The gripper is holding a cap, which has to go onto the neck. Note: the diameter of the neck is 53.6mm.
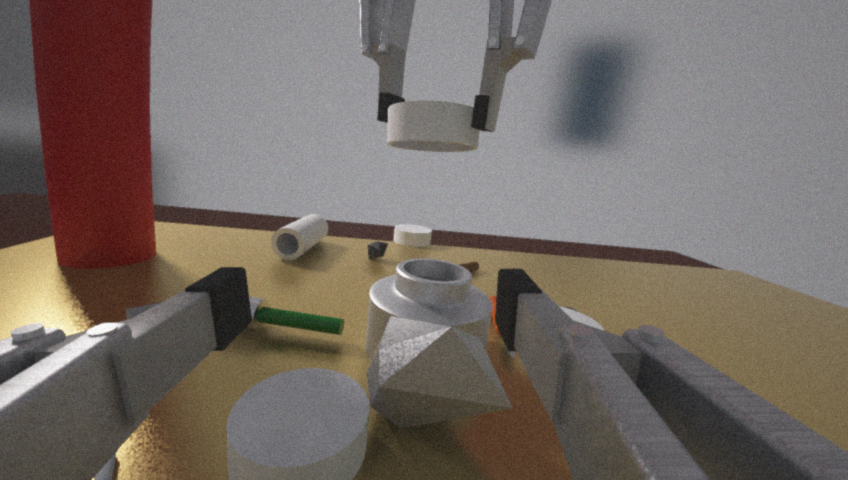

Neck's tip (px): (434, 269)
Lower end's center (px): (432, 146)
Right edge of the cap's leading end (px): (477, 149)
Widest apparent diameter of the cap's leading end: 91 px
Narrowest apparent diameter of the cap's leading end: 11 px
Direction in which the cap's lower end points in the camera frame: [-0.05, 0.99, 0.15]
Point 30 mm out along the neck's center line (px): (439, 228)
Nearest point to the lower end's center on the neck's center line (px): (449, 148)
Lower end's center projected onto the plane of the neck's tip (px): (418, 265)
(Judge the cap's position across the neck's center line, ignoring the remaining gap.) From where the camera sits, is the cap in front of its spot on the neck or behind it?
behind
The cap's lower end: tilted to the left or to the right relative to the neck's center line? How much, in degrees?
4° right
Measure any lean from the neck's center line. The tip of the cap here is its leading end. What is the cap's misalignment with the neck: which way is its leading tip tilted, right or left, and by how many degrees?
Right, 4 degrees
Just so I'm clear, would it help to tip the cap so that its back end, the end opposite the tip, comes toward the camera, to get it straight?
Yes
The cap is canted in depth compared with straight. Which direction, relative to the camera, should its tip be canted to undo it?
Away from the camera
